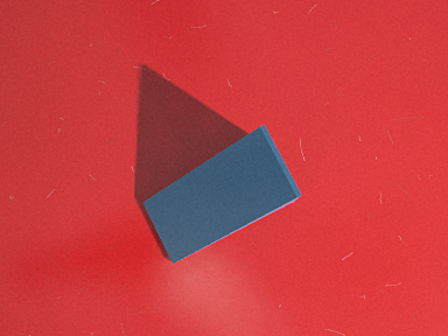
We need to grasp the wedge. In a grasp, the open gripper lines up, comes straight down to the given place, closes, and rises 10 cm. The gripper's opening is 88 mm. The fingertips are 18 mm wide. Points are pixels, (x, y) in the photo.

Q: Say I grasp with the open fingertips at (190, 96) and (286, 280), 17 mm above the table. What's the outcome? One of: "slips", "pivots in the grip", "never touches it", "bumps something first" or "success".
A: success
